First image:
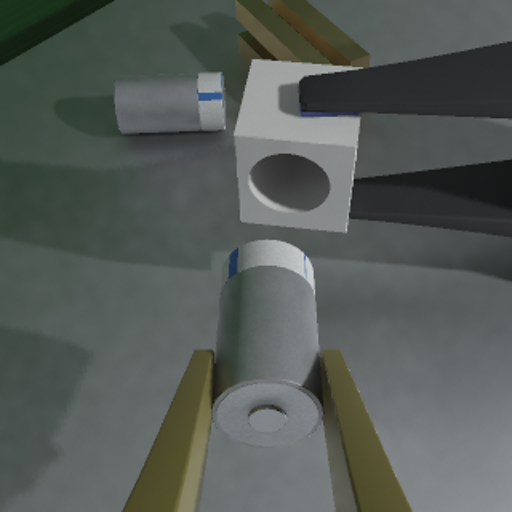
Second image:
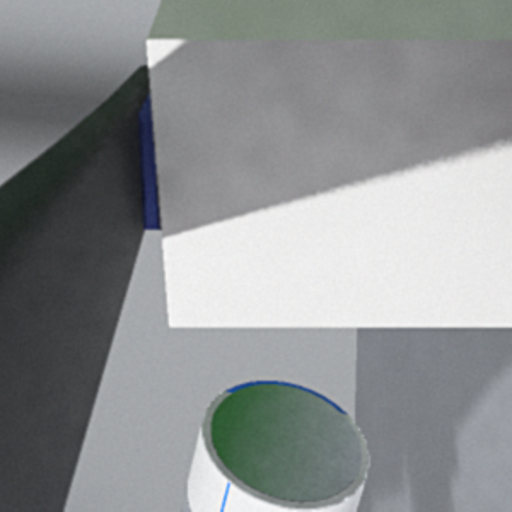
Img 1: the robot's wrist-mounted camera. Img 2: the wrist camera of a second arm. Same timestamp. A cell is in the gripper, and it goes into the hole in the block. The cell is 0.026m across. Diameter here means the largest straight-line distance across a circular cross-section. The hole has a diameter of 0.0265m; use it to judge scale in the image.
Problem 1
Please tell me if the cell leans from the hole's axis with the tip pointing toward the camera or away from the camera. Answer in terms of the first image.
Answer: Away
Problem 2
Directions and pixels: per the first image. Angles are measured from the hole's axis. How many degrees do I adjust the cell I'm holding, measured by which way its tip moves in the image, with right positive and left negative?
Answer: 7°
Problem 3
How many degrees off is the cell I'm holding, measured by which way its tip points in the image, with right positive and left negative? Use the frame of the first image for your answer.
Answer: -7°
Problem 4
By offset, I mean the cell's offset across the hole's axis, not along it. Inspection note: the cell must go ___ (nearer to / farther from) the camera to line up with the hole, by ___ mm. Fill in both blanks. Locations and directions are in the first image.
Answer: Farther from, 6.3 mm
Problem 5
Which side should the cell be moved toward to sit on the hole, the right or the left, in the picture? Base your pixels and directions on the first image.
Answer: right
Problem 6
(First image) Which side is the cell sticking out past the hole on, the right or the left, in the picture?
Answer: left
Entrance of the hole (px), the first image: (289, 184)
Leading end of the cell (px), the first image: (267, 275)
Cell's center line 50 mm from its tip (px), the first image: (267, 416)
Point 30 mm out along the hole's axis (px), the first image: (276, 258)
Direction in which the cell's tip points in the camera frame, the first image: [0.00, -0.71, 0.70]
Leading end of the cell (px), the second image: (286, 438)
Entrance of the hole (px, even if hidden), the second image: (332, 216)
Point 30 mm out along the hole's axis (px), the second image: (329, 385)
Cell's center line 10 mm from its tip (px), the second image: (272, 490)
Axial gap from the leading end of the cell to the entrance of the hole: 41.5 mm
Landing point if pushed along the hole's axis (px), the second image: (283, 212)
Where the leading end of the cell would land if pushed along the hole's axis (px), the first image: (286, 169)
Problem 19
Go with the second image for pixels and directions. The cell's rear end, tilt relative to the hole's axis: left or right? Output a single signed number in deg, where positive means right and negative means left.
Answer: -13
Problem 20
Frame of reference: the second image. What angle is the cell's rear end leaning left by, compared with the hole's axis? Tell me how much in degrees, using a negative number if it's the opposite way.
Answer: +13
